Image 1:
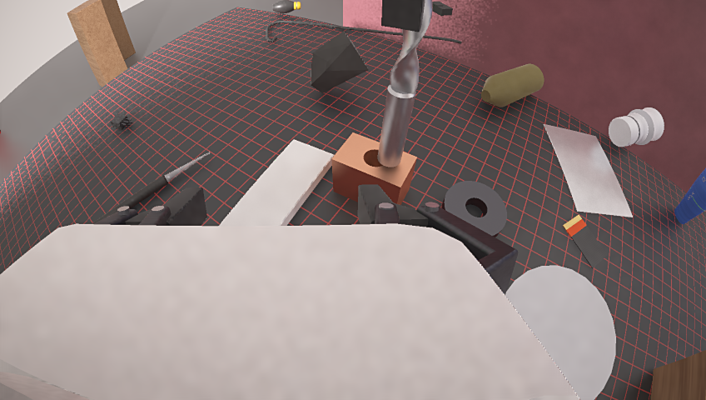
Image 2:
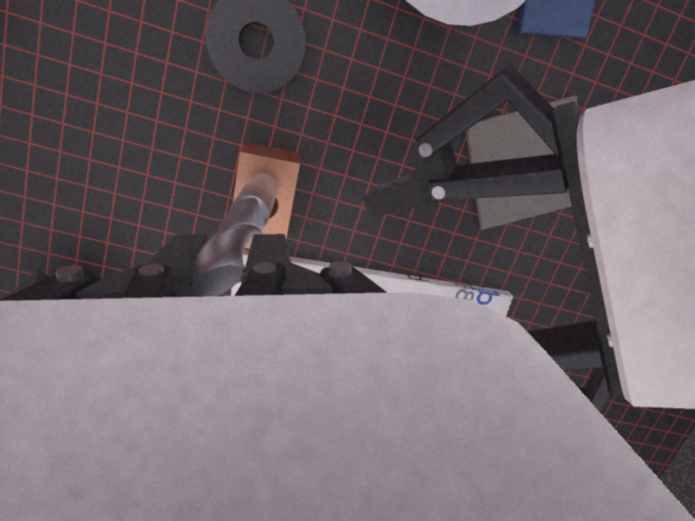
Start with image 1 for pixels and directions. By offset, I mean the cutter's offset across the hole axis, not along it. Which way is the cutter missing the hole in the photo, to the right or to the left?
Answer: It's missing it to the right.

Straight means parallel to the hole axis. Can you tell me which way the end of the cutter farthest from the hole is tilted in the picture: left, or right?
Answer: Right

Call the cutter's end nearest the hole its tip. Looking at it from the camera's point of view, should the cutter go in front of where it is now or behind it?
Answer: behind

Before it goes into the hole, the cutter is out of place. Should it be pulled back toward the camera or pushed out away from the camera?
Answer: Pushed out

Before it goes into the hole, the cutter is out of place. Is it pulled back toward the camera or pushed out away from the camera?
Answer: Pulled back
